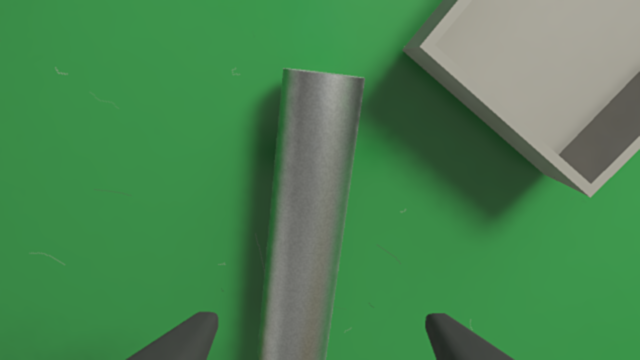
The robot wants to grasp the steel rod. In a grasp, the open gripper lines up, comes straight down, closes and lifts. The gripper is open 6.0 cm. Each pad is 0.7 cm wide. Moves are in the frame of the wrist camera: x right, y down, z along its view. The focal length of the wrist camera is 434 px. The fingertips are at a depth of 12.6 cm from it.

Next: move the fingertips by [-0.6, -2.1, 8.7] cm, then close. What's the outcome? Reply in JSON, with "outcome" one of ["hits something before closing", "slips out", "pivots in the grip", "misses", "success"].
{"outcome": "success"}
